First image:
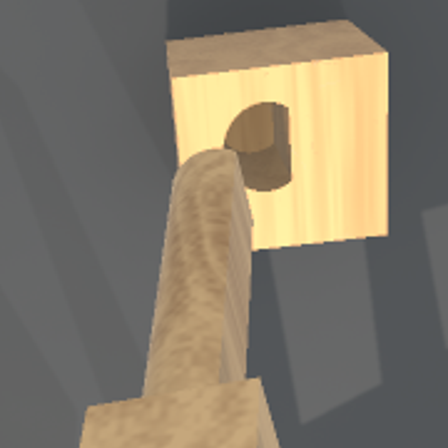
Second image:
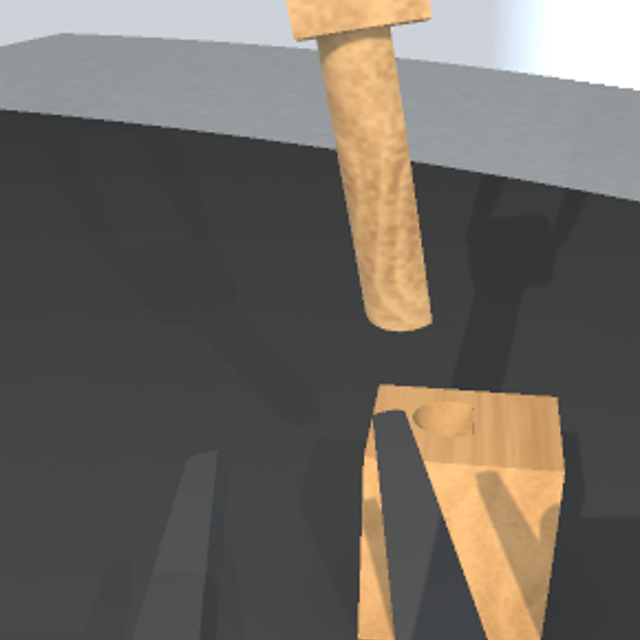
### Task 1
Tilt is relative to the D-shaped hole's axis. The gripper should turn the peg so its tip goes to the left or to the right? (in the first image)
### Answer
So the tip goes to the left.

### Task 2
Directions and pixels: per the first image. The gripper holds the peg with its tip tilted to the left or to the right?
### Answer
The tip is tilted to the right.

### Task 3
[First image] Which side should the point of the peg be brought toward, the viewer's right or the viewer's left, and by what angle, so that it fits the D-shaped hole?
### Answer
The viewer's left, 6°

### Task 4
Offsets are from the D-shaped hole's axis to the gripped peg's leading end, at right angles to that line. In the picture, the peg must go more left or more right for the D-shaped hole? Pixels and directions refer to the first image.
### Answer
More right

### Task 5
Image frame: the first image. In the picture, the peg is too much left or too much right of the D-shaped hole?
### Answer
Too much left

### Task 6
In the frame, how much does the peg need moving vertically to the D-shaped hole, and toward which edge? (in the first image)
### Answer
1.8 mm, toward the top edge

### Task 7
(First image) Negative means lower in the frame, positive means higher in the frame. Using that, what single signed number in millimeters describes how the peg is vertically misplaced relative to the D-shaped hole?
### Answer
-1.8 mm

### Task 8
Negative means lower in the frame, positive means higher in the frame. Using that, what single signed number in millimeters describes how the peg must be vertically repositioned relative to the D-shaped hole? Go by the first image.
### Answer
+1.8 mm

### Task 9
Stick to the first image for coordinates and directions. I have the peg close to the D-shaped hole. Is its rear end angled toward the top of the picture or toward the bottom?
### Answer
Bottom

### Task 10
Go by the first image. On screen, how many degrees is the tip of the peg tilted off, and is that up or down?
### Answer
16°, up

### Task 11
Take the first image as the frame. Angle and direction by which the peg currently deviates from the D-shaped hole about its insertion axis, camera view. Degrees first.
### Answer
10° counterclockwise

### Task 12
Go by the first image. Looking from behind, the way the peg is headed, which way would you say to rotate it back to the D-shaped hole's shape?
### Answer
Clockwise.
